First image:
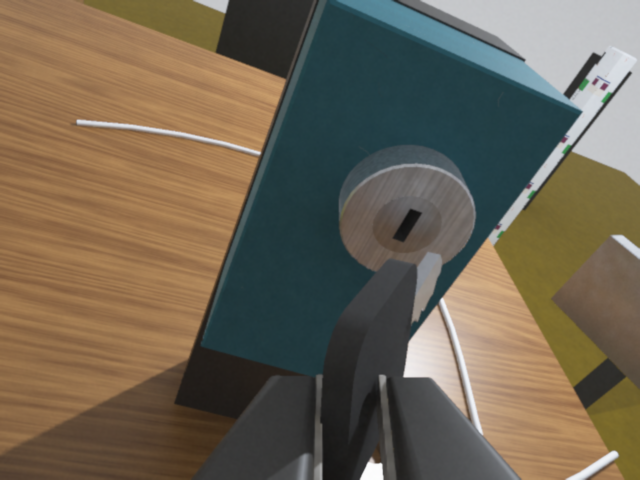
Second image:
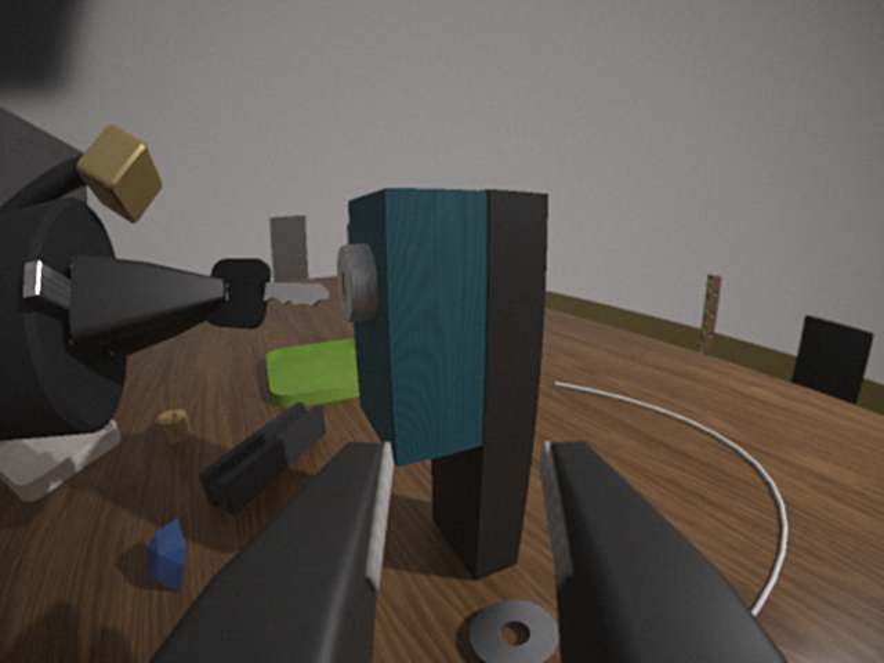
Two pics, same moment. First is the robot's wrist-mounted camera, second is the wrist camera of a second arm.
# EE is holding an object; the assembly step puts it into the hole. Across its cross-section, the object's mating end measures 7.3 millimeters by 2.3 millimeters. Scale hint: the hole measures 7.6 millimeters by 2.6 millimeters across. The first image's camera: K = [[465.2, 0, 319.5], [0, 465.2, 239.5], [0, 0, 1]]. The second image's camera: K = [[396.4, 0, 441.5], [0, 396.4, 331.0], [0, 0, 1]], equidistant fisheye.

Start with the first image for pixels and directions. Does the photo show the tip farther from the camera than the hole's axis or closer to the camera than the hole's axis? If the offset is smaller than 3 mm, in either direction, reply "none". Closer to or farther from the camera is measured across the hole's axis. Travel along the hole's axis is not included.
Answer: Farther
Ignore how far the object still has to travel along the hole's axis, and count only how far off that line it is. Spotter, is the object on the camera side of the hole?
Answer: No
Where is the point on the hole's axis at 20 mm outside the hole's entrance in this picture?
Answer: (423, 296)
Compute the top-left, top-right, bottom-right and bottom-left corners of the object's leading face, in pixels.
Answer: (429, 258), (442, 261), (440, 271), (428, 269)
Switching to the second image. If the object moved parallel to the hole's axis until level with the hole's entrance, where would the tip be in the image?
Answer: (347, 294)
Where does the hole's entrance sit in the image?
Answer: (343, 283)
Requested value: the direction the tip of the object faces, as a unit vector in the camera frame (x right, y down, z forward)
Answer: [1.00, 0.06, -0.04]
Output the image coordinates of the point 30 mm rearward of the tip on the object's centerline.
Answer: (248, 293)
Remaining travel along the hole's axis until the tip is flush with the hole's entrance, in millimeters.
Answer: 6 mm
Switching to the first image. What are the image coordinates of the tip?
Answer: (435, 265)
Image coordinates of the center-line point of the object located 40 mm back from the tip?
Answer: (358, 393)
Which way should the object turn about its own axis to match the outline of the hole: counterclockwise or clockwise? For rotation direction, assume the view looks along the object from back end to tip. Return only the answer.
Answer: Clockwise
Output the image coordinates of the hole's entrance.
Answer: (406, 225)
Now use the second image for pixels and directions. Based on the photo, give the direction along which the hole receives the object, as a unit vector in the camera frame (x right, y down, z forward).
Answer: [0.91, -0.12, 0.40]
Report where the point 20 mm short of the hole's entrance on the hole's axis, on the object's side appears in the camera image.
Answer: (284, 289)
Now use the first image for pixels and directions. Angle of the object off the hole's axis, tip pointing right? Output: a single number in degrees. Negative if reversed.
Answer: +19
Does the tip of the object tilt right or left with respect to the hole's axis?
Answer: Right
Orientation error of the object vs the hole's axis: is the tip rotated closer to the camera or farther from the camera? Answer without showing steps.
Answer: Farther
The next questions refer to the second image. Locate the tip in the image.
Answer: (329, 296)
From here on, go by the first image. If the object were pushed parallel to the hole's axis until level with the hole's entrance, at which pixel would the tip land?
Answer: (429, 246)
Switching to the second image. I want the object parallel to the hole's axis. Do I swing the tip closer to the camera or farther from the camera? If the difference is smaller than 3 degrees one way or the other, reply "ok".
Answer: Farther
